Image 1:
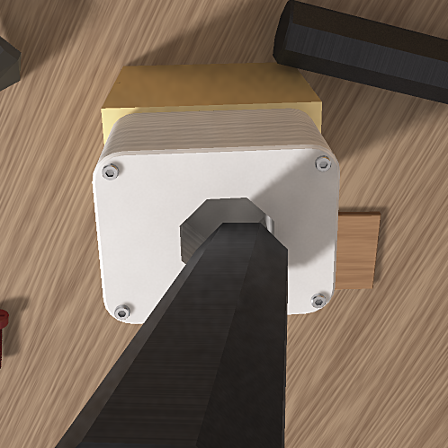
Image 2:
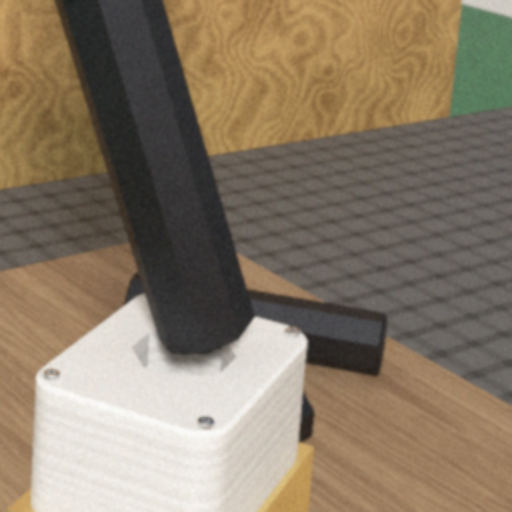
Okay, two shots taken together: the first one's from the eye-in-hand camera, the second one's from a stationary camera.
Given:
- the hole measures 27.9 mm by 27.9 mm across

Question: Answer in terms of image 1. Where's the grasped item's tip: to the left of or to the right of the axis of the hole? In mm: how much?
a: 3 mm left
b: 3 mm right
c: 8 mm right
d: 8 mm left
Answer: b

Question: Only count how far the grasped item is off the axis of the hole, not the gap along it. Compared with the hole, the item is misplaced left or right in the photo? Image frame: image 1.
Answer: Right

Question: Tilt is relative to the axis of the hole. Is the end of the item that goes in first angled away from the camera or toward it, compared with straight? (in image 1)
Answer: away

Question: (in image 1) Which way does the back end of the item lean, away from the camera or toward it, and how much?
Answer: Toward the camera, 18 degrees.

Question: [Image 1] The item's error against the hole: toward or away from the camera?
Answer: Away

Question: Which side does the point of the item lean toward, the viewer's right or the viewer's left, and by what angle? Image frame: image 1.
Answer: The viewer's right, 7°
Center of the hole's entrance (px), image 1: (227, 241)
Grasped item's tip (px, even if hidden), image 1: (242, 266)
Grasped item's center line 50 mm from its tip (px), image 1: (222, 327)
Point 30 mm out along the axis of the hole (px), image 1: (234, 300)
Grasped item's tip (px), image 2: (208, 331)
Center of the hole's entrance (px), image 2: (183, 352)
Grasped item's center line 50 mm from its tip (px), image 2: (159, 170)
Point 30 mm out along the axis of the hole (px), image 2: (190, 252)
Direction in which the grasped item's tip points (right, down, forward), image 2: [0.27, 0.94, 0.19]
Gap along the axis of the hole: 6 mm
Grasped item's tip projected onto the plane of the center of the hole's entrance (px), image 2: (206, 351)
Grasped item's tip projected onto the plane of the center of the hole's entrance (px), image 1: (241, 256)

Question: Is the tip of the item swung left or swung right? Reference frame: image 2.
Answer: It's swung right.

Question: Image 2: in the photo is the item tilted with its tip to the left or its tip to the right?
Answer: right
